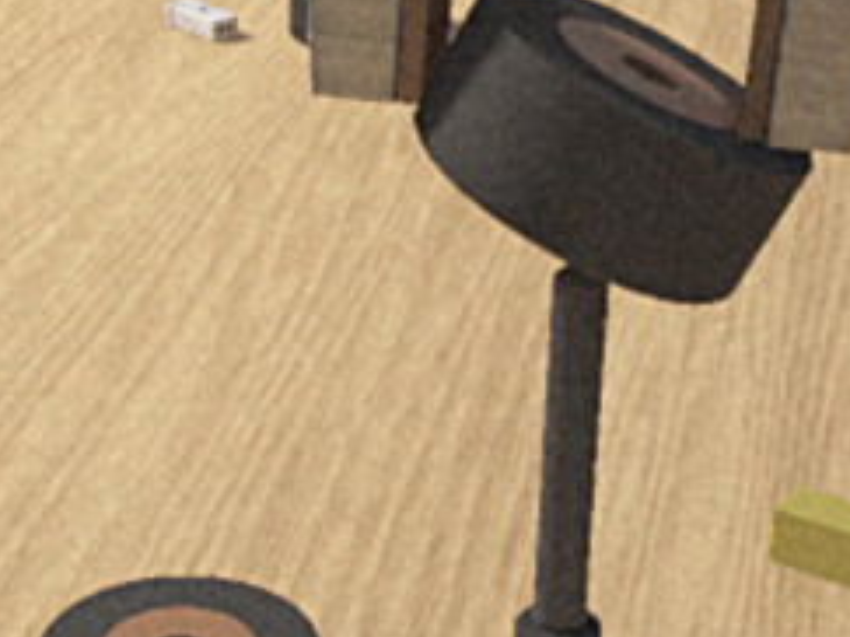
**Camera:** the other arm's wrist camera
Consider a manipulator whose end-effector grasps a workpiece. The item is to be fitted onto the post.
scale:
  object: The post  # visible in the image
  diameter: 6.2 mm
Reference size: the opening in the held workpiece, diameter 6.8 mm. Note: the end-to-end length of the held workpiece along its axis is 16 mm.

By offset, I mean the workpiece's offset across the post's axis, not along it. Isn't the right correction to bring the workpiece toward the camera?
No
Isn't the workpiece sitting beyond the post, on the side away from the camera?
No
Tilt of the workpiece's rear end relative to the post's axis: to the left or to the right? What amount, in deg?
right, 26°
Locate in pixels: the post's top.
(581, 270)
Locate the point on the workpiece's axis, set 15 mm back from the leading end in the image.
(645, 78)
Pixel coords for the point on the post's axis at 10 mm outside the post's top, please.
(587, 181)
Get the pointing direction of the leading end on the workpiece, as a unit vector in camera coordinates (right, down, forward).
[-0.44, 0.79, 0.44]
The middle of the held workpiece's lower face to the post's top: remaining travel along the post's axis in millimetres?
8 mm
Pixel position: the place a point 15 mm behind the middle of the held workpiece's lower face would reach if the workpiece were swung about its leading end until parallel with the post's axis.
(581, 63)
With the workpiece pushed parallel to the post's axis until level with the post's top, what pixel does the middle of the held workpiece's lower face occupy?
(567, 277)
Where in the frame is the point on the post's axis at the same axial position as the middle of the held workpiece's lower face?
(586, 197)
